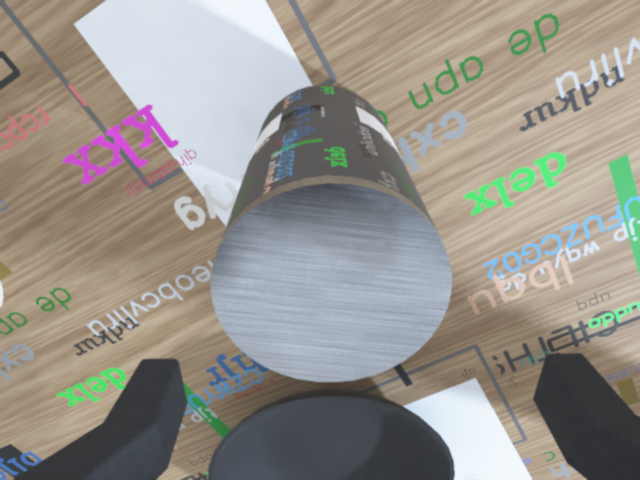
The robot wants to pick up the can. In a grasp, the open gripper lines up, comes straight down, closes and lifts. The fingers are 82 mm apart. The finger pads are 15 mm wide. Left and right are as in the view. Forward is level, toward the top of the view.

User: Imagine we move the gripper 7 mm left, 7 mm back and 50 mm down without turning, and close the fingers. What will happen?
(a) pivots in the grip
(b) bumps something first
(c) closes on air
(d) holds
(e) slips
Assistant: d
